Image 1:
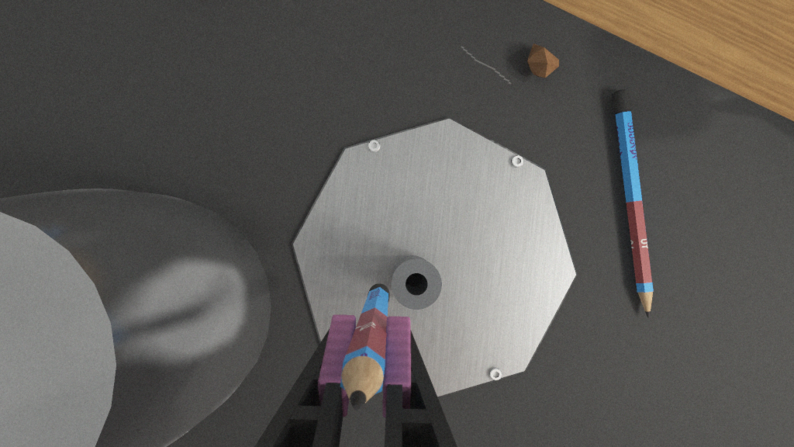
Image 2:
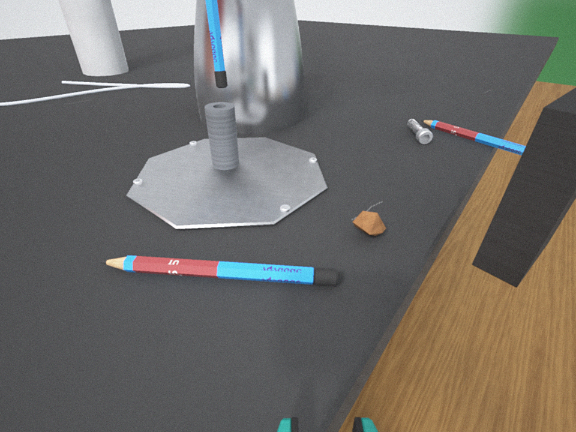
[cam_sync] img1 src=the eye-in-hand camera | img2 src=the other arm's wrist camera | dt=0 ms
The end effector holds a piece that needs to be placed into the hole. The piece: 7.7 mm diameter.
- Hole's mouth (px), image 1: (416, 284)
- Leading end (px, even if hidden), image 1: (379, 293)
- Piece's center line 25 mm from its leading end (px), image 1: (376, 304)
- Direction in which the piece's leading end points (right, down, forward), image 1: [-0.01, 0.00, 1.00]
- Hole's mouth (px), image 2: (219, 106)
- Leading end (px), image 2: (222, 87)
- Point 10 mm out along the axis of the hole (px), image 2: (217, 90)
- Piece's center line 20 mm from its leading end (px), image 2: (218, 54)
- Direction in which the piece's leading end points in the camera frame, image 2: [0.01, 0.82, 0.58]
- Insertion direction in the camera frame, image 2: [-0.01, 0.82, 0.57]
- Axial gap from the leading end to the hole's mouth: 9 mm
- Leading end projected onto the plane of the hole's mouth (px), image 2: (223, 100)
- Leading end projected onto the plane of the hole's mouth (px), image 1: (379, 291)
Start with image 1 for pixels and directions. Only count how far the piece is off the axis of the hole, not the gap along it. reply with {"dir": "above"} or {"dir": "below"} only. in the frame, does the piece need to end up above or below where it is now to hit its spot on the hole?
{"dir": "above"}
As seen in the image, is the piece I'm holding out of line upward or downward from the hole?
downward
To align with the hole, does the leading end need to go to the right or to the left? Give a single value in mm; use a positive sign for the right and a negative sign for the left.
14
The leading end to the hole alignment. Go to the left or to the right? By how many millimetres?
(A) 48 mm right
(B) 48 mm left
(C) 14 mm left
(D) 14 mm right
D
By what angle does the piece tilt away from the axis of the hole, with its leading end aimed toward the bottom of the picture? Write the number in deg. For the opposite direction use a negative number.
-1
